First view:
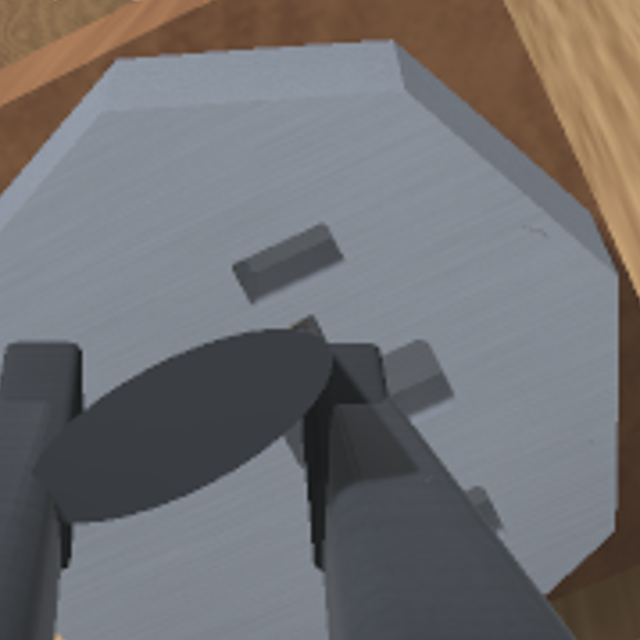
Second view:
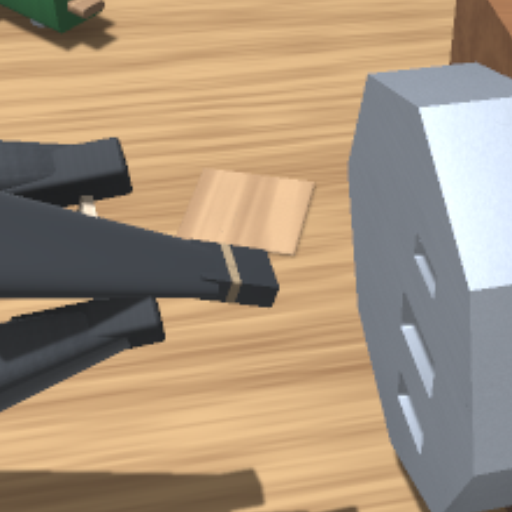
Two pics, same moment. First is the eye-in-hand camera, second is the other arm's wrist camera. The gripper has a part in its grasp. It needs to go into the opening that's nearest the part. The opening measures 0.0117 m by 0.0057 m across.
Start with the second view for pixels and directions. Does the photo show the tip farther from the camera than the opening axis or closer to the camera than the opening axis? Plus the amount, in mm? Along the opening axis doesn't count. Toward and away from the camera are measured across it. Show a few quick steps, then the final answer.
The second view: tip at [269, 278], opening at [424, 265]
The first view: tip at [277, 356], opening at [288, 265]
Let g be the gap along the axis, d the offset away from the second view's camera, and s the offset downward in the second view
s ≈ -1.6 mm
In the second view it looks 25.6 mm out along the axis: 0.96 g + 0.27 d = 25.6
In the first view it looks 8.8 mm out along the axis: 0.37 g + 0.86 d + 0.34 s = 8.8
Solving: g = 26.9 mm, d = -0.7 mm
Answer: closer, 0.7 mm
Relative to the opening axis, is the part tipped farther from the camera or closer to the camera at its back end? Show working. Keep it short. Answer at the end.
If it were straight, the part would be seen about 83° from end-on
It's seen about 69° from end-on
Its back end leans 83 - 69 = 14° closer to the camera, so its tip points farther from the camera
Answer: closer
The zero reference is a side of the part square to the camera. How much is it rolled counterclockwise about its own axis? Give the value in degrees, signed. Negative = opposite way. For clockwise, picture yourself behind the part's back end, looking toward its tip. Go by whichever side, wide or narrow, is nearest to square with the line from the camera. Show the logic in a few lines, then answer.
Across its tip, its midline runs from [265, 288] to [273, 269]
Square to the camera, that would run from [268, 290] to [270, 266]
So it's rolled about 36° clockwise
Answer: -36
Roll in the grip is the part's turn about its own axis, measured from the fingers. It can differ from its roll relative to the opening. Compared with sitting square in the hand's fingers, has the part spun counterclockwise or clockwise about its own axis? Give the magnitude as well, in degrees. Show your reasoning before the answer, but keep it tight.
Across its tip, its midline runs from [265, 288] to [273, 269]
Square in the fingers, that would run from [265, 283] to [274, 273]
So it's rolled about 29° counterclockwise
Answer: counterclockwise, 29 degrees
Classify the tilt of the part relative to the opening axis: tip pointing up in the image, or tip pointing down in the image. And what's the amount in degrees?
down, 15 degrees
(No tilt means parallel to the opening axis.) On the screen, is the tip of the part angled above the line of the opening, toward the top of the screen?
No
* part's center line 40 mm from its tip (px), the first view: [195, 414]
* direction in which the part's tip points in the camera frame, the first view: [0.22, -0.15, 0.96]
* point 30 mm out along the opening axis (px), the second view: [251, 291]
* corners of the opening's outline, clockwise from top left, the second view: [416, 230], [436, 275], [433, 300], [414, 255]
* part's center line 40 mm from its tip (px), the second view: [16, 245]
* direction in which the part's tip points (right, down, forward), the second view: [0.88, 0.07, 0.47]
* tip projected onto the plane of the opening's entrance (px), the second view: [424, 255]
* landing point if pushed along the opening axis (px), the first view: [276, 255]
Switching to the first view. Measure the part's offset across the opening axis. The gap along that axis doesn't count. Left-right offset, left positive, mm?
1.3 mm
